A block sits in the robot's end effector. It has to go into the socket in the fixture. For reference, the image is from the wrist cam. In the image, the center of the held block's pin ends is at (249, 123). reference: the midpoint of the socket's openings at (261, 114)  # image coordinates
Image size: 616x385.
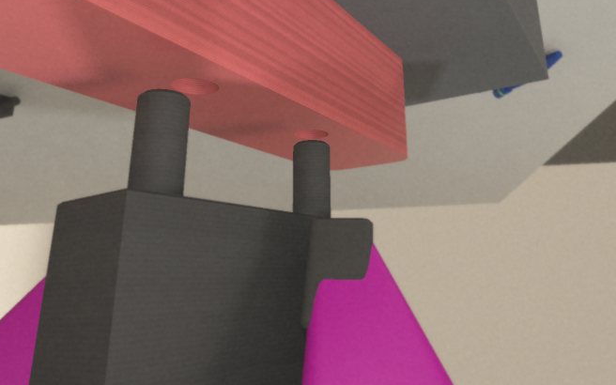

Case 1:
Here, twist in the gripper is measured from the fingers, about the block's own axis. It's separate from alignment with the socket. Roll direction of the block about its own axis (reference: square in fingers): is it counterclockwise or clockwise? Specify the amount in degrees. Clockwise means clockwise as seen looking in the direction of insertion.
Counterclockwise, 32°
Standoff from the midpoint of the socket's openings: 4.5 mm
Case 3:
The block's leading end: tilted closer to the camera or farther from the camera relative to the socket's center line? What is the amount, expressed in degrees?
Farther, 1°
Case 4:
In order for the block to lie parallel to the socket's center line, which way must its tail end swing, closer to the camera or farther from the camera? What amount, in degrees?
Farther, 1°
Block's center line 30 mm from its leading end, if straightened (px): (241, 316)
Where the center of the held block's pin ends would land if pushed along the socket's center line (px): (250, 98)
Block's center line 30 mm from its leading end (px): (242, 316)
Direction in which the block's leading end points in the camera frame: [-0.04, -0.94, 0.34]
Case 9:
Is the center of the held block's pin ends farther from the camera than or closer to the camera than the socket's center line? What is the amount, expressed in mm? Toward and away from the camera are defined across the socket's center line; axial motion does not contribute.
Closer, 8.3 mm
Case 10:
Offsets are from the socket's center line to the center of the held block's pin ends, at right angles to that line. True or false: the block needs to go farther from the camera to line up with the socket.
True
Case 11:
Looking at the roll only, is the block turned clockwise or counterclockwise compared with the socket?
Counterclockwise
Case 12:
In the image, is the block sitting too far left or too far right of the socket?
Left
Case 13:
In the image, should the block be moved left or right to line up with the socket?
Right
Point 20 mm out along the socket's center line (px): (258, 223)
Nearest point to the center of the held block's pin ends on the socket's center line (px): (261, 137)
